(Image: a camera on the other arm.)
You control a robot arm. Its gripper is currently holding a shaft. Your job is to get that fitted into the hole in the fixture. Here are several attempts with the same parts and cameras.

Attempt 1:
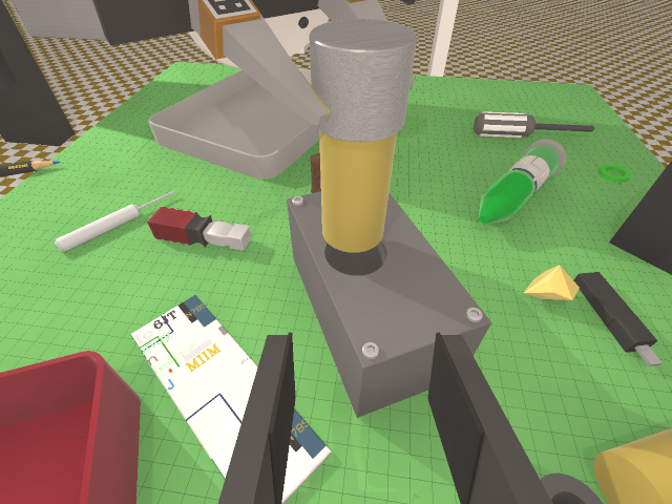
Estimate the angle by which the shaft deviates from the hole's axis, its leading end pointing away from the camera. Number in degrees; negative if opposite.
0.0
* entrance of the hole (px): [355, 252]
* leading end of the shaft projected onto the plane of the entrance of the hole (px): [351, 246]

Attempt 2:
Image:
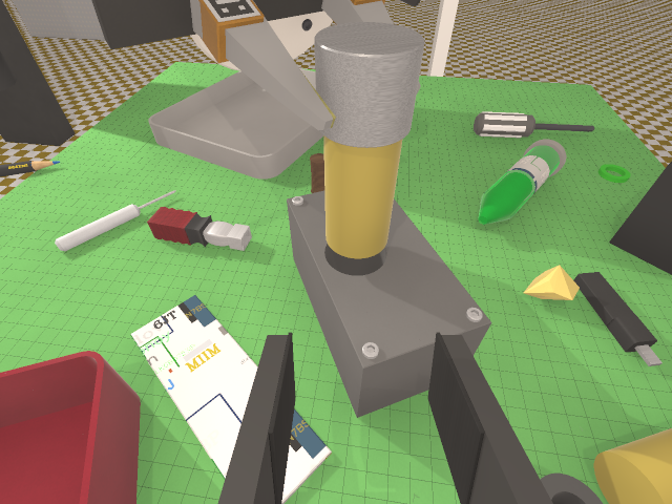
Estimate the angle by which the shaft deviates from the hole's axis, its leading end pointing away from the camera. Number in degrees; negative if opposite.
0.0
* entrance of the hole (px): [355, 252]
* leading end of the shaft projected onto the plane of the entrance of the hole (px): [355, 252]

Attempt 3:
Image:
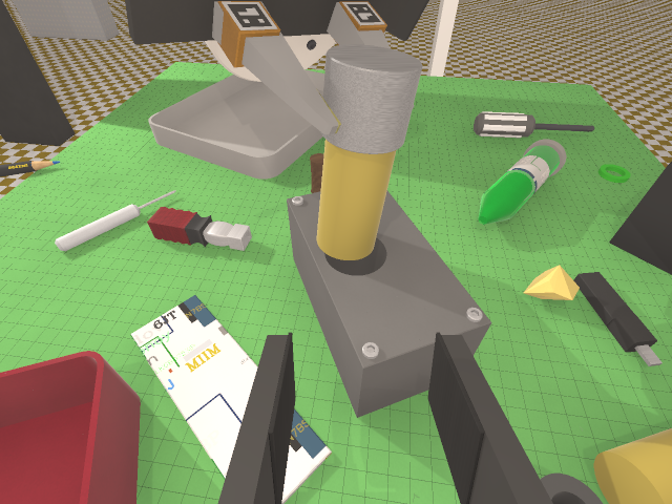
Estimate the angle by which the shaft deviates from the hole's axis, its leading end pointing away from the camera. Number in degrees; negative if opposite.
-4.2
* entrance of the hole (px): [355, 252]
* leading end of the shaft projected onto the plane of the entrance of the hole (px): [345, 243]

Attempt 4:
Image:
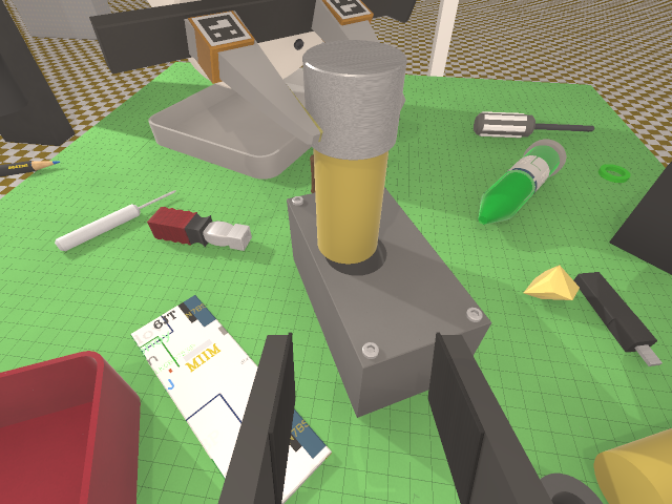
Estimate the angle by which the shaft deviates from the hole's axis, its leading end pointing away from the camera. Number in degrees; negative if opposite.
0.0
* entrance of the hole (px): [355, 252]
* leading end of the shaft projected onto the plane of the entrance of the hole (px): [347, 248]

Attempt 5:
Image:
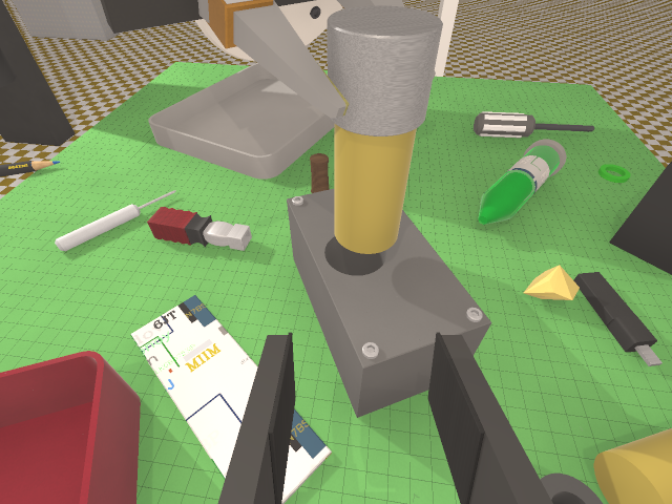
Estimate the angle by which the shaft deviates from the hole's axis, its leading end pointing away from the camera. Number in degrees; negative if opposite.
0.0
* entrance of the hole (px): [355, 252]
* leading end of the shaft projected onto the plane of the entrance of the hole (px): [363, 254]

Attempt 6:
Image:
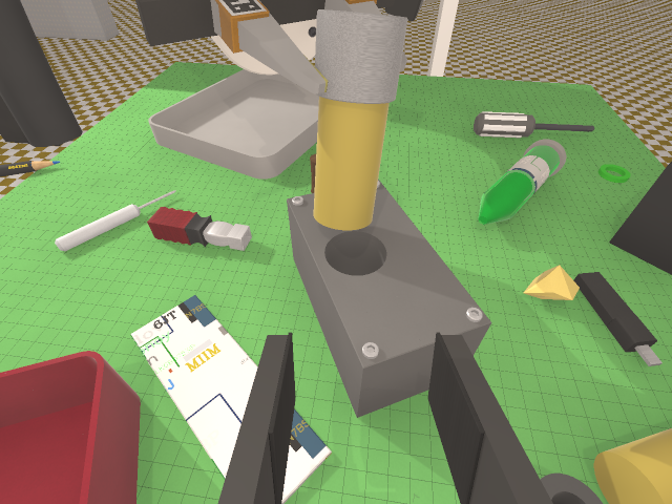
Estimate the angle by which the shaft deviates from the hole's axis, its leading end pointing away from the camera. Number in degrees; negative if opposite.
-13.4
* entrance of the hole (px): [355, 252]
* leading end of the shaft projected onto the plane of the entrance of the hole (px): [342, 233]

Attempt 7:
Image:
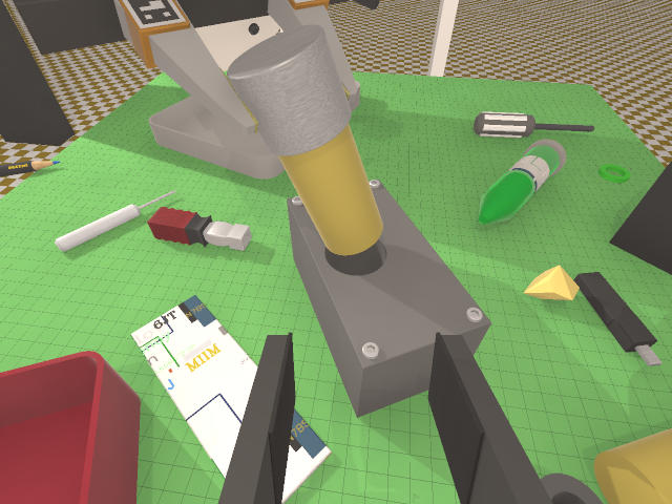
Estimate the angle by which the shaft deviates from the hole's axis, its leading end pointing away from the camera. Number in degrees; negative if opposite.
2.5
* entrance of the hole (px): [355, 252]
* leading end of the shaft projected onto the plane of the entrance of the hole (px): [352, 249]

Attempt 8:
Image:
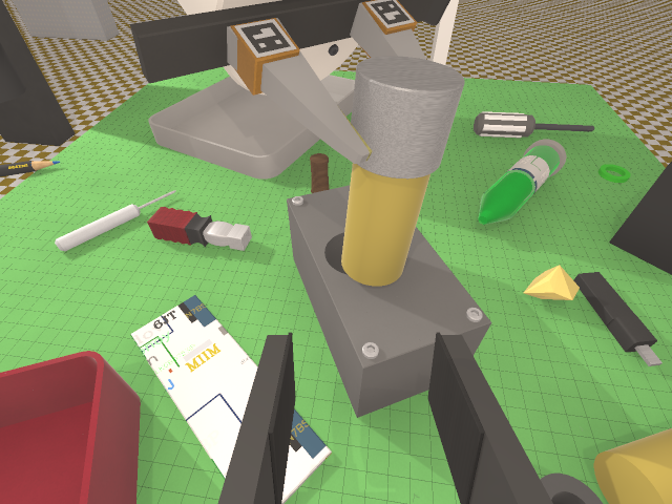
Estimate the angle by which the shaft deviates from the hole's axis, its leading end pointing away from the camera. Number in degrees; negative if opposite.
-3.2
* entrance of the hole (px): [355, 252]
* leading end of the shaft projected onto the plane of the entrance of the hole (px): [371, 267]
